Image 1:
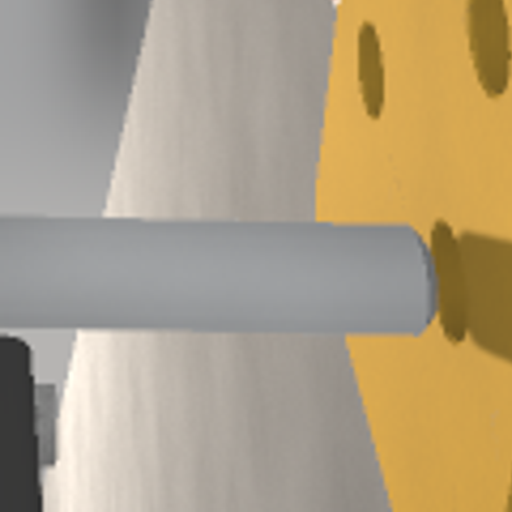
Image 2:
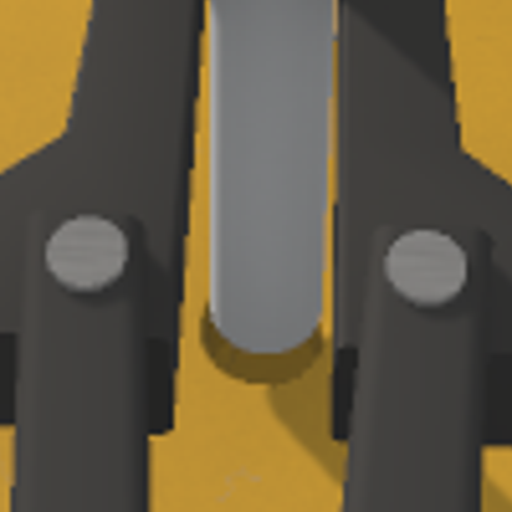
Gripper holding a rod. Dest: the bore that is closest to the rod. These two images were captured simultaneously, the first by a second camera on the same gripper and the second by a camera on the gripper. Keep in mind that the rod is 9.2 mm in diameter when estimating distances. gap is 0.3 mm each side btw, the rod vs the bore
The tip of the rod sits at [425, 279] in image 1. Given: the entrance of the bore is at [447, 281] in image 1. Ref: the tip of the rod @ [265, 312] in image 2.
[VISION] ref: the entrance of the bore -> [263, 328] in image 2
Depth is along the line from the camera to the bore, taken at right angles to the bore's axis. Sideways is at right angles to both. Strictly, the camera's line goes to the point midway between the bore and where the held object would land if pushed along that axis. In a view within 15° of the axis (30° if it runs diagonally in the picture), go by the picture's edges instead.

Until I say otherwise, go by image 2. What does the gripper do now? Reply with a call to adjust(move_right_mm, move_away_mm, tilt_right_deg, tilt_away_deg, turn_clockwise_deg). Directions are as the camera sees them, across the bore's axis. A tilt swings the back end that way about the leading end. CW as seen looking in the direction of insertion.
adjust(-0.3, 0.0, -2, 1, 0)
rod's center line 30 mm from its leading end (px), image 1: [107, 272]
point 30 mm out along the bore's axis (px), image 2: [256, 85]
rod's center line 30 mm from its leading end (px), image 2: [271, 70]
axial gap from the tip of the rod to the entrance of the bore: 2.2 mm
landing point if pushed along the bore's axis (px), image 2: [266, 328]
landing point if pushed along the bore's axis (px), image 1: [448, 279]
